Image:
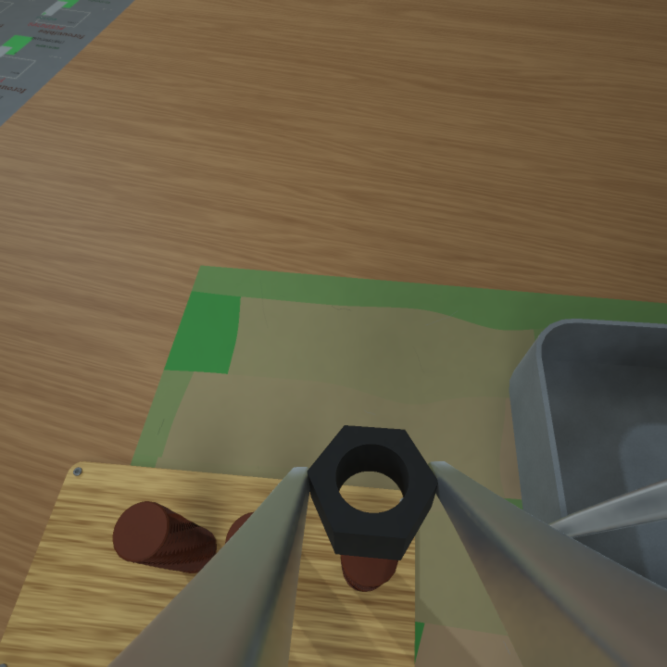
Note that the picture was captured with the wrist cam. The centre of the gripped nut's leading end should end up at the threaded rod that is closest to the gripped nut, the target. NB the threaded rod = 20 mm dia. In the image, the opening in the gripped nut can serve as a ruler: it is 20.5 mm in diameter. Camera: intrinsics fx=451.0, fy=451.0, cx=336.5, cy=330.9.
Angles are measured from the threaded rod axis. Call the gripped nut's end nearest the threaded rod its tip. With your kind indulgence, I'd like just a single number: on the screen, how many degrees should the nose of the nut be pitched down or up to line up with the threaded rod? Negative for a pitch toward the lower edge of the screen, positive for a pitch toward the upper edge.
+13°
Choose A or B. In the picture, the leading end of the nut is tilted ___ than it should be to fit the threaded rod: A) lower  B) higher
A
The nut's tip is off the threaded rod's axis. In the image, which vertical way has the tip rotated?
Down
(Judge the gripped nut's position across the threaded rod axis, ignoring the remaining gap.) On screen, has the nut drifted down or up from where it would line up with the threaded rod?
Up
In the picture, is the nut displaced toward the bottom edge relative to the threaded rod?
No
